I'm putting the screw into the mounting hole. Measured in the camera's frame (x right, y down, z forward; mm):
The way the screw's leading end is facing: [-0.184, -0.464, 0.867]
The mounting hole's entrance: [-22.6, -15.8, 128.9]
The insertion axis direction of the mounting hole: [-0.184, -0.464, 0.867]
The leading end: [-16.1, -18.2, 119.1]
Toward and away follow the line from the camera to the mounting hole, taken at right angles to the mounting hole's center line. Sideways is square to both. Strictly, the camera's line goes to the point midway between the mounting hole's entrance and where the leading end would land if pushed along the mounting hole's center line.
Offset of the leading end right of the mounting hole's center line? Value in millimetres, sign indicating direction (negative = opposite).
5.4
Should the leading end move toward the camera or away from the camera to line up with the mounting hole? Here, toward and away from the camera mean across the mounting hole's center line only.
Away
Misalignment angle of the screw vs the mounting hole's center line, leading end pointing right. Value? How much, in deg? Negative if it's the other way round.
0
